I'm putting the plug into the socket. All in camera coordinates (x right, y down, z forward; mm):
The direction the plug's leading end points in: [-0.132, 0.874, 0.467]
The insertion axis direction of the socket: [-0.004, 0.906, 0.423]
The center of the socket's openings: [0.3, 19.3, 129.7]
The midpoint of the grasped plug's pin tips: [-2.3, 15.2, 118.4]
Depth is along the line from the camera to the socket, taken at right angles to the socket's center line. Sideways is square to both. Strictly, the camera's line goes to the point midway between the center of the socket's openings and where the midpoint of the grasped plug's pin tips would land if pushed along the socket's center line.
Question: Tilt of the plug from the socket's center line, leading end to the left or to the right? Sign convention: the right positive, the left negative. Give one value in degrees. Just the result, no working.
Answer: -7
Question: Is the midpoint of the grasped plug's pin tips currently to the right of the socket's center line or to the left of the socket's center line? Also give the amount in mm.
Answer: 2.7 mm left
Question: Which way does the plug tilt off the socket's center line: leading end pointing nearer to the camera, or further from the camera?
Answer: further
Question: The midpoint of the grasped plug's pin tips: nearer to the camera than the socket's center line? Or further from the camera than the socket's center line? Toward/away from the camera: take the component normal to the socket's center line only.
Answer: nearer
